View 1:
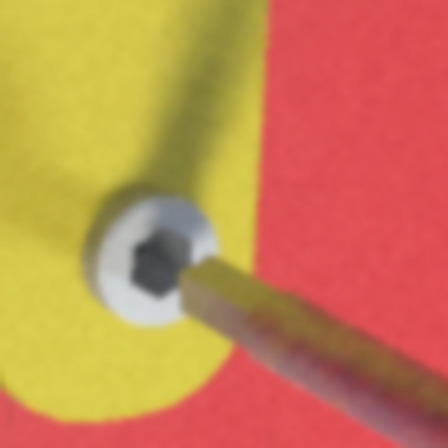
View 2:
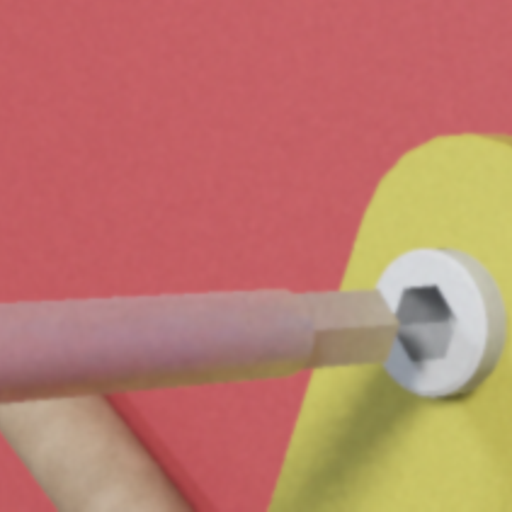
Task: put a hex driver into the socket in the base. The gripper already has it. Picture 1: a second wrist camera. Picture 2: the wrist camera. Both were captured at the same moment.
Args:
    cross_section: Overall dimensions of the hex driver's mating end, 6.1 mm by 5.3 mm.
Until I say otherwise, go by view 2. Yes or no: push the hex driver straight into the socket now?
Yes. It's lined up and straight, so slide it straight in.
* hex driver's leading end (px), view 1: [206, 287]
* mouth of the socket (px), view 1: [162, 263]
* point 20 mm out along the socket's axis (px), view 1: [303, 342]
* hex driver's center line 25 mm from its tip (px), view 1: [393, 394]
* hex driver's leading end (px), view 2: [370, 326]
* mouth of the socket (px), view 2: [424, 323]
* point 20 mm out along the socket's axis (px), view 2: [247, 336]
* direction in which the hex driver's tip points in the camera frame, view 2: [0.70, 0.08, 0.71]
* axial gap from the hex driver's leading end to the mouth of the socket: 6.5 mm
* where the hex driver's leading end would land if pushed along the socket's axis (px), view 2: [423, 322]
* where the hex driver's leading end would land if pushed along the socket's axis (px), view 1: [162, 263]
